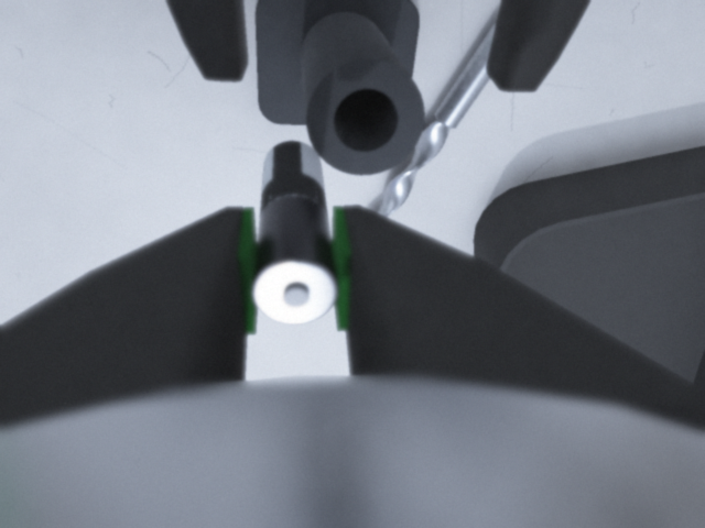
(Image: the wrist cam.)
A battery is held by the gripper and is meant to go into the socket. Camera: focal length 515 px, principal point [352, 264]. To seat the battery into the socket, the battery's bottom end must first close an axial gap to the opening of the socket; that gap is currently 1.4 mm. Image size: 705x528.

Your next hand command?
Move the battery 19.5 mm to the right and 8.0 mm nearer to the camera. Then guide it straight in.
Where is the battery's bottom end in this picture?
[292, 167]
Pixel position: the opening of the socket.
[366, 121]
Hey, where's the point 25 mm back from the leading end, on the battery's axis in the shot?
[294, 218]
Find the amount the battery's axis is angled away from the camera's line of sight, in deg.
25.2
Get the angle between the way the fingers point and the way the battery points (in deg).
0.0
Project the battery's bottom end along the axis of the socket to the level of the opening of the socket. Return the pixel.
[292, 164]
